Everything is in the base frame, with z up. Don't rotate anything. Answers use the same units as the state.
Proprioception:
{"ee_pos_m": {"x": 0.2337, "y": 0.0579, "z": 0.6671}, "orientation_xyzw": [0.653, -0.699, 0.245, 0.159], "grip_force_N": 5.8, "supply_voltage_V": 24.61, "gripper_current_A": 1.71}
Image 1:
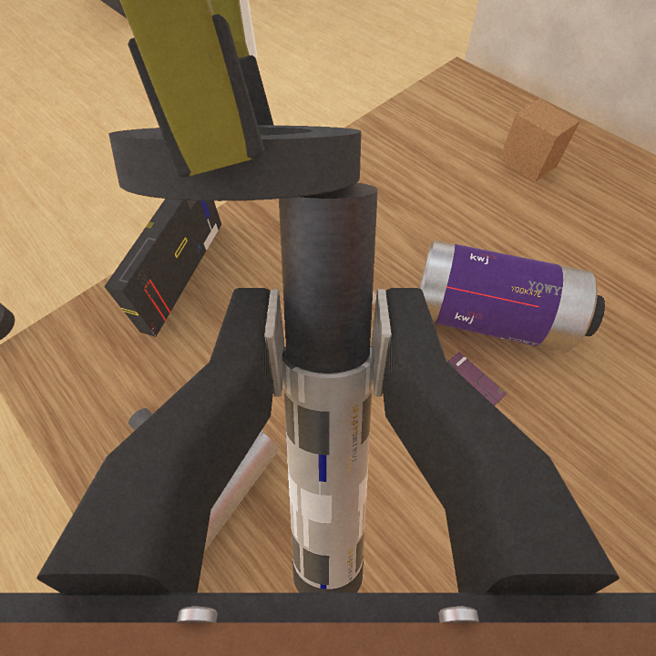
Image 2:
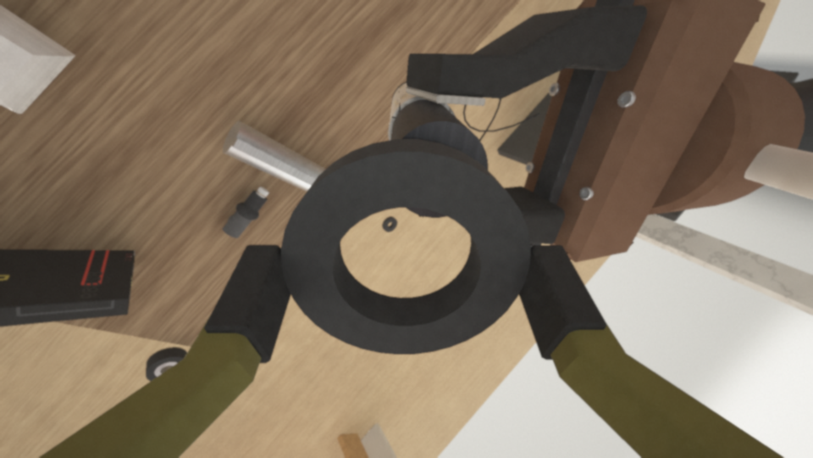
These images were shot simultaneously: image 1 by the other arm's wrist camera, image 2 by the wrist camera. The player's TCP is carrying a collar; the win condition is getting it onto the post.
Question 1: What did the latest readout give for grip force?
5.8 N
